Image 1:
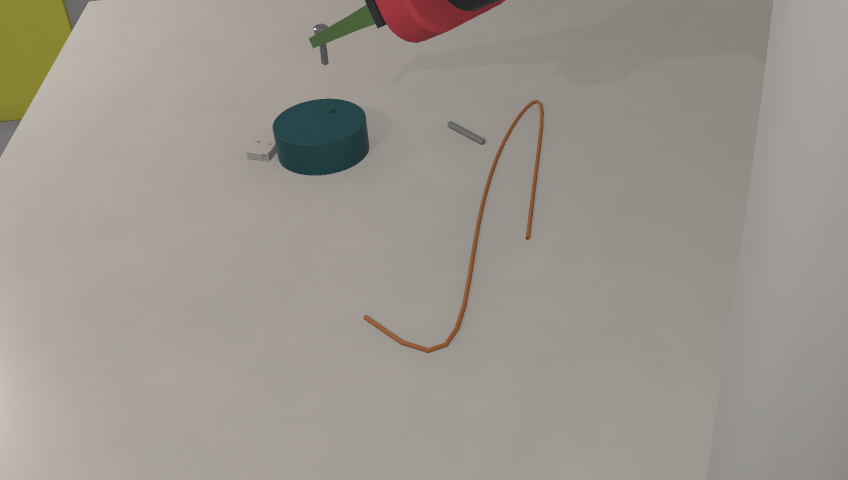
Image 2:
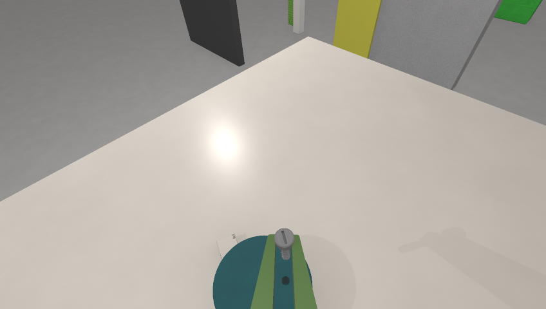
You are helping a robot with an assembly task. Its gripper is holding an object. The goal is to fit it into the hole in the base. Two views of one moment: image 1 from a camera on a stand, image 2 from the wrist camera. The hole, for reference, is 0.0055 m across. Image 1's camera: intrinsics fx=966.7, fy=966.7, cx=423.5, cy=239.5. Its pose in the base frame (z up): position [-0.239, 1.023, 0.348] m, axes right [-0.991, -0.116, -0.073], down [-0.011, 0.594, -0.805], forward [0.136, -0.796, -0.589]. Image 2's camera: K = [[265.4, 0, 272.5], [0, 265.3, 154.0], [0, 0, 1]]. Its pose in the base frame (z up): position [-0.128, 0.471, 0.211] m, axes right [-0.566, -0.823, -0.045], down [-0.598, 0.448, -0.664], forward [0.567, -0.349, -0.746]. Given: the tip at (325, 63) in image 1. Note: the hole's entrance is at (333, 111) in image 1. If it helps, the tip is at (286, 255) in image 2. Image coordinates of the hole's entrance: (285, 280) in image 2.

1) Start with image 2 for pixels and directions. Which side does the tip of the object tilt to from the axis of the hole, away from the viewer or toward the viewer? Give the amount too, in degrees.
4° away
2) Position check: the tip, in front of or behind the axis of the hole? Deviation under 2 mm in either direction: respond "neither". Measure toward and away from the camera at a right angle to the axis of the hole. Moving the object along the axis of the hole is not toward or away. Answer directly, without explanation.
Behind
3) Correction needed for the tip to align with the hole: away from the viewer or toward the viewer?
Toward
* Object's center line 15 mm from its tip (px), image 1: (322, 43)
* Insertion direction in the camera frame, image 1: [0.07, 0.80, 0.59]
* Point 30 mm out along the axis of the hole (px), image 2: (285, 264)
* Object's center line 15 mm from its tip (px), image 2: (285, 246)
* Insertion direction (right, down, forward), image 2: [0.05, 0.66, 0.75]
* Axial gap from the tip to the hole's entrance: 35.5 mm
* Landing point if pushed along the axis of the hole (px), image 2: (286, 276)
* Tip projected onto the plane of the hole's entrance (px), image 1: (331, 109)
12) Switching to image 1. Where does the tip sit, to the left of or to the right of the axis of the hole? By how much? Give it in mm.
1.3 mm left
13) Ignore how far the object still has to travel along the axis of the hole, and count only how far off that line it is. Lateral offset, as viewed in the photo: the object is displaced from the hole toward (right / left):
Left
